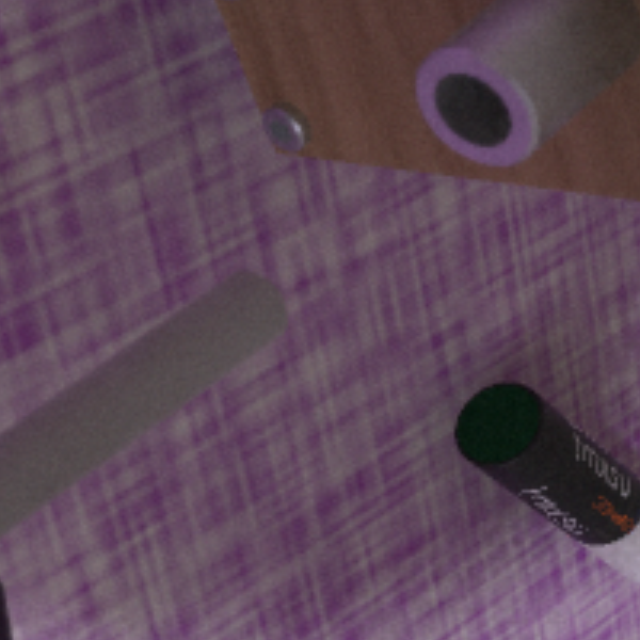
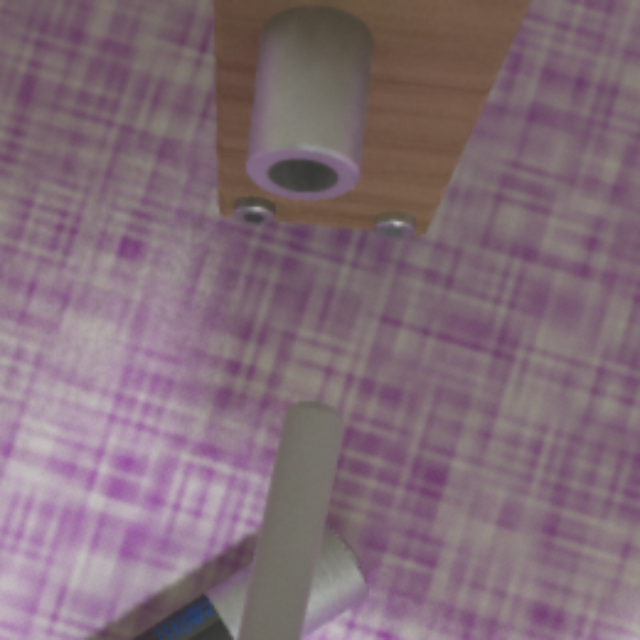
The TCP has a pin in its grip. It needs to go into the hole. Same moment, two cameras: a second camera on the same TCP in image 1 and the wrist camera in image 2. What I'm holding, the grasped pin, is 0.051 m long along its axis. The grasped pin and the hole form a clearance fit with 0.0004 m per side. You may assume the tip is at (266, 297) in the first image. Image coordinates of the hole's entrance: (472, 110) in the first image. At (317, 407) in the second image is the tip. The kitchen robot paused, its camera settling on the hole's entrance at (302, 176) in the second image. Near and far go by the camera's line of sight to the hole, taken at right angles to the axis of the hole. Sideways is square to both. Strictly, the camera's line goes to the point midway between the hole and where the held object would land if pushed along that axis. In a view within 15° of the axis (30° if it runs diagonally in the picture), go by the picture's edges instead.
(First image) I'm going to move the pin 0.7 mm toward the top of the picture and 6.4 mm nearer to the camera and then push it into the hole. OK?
No. Tilt the pin's back end 4.7 degrees toward the bottom of the picture and 3.4 degrees further from the camera, pivoting on its tip. Then make that move, and guide it straight in.
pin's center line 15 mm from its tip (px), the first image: (136, 389)
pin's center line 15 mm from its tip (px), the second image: (289, 542)
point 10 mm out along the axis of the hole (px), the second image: (292, 268)
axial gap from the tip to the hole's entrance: 23.2 mm
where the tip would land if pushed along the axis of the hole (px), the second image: (338, 200)
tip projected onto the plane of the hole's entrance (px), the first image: (441, 147)
